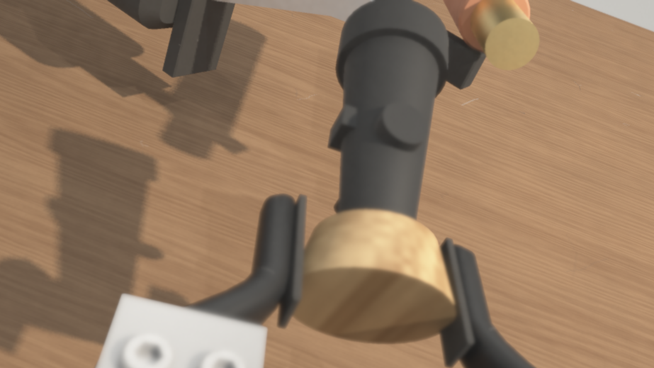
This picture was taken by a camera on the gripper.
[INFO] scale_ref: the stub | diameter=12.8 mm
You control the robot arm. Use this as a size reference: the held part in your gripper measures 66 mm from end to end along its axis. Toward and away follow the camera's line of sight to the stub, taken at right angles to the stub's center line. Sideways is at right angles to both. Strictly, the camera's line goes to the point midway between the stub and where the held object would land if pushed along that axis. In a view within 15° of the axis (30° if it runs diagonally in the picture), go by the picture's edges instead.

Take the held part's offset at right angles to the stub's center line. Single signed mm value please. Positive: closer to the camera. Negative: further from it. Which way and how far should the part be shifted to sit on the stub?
-16

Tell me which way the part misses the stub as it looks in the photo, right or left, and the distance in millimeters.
Left, 24 millimeters

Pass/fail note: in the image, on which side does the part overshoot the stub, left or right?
Left

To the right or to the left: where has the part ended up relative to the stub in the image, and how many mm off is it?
To the left, 24 mm

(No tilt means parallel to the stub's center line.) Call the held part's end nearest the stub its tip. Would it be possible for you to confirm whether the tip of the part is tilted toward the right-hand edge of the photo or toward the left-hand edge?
It is tilted toward the right-hand edge.

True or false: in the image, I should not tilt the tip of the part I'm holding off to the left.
False

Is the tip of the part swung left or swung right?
It's swung right.

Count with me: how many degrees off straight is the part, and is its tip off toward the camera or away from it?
14.6 degrees, toward the camera.
